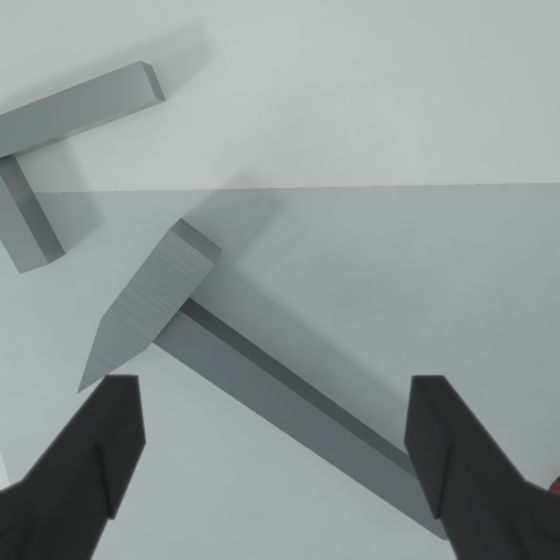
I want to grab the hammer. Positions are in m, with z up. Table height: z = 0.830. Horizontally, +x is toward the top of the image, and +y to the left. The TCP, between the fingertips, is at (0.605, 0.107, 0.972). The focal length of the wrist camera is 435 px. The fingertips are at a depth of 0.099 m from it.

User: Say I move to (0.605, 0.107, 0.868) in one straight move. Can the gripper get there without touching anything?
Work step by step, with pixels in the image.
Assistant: Path of the gripper's tip: (275, 409) to (276, 267)
Height above the table: 0.142 m to 0.038 m
Nothing is in the way.
Answer: Yes

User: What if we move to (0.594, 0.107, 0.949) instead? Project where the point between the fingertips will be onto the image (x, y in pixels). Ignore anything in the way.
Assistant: (278, 392)

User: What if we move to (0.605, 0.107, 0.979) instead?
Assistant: (275, 427)

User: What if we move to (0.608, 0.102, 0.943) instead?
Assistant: (295, 337)

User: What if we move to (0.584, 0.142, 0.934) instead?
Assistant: (171, 392)
